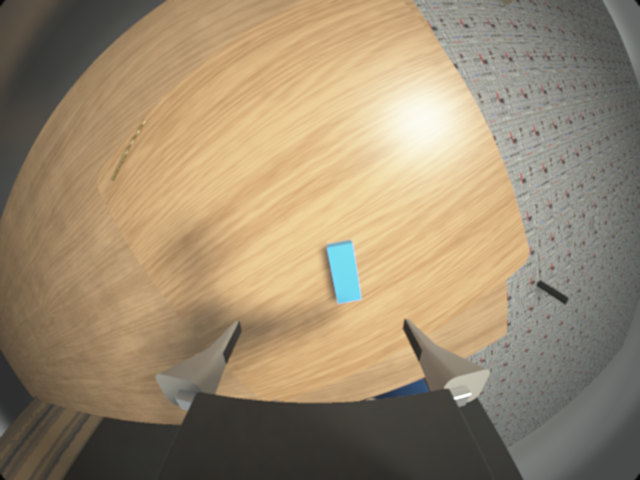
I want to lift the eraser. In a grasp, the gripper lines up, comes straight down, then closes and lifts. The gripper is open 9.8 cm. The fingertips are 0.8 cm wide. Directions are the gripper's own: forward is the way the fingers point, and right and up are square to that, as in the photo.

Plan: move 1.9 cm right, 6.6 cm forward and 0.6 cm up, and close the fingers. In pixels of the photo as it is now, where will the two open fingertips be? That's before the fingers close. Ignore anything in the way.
[284, 274] and [401, 271]

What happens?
The fingers miss it, and close on air.
